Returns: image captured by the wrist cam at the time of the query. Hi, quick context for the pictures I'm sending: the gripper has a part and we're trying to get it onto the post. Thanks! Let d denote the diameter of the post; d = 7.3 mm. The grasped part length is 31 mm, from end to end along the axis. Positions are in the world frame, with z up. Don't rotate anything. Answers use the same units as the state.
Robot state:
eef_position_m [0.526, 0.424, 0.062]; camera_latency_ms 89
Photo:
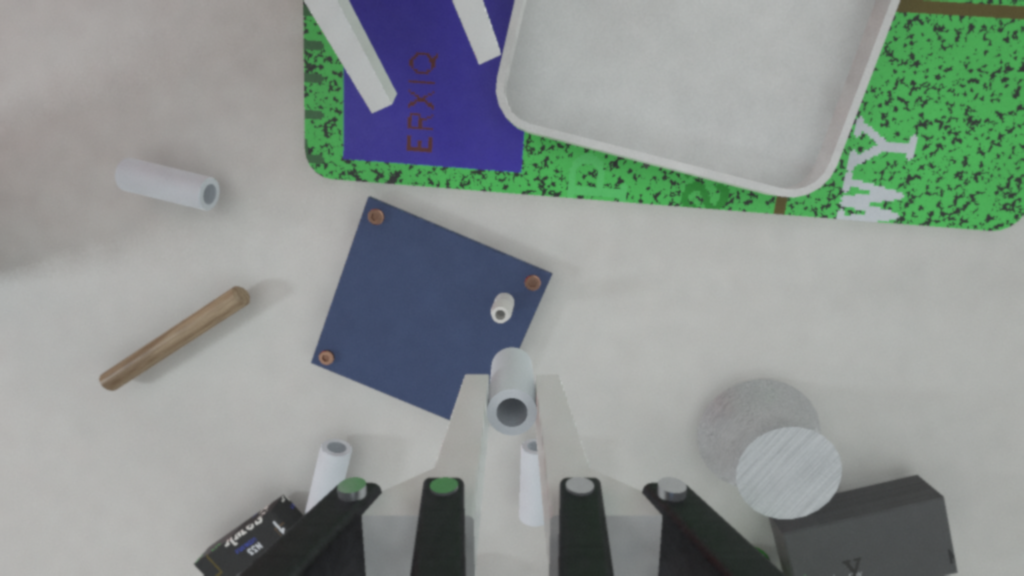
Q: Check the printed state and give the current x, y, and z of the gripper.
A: [0.526, 0.424, 0.062]

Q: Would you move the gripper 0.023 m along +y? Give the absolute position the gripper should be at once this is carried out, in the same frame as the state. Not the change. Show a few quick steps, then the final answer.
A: Now at [0.526, 0.424, 0.062]
Move by [0.000, 0.023, 0.000]
x: 0.526 + 0.000 = 0.526
y: 0.424 + 0.023 = 0.447
z: 0.062 + 0.000 = 0.062
Answer: [0.526, 0.447, 0.062]
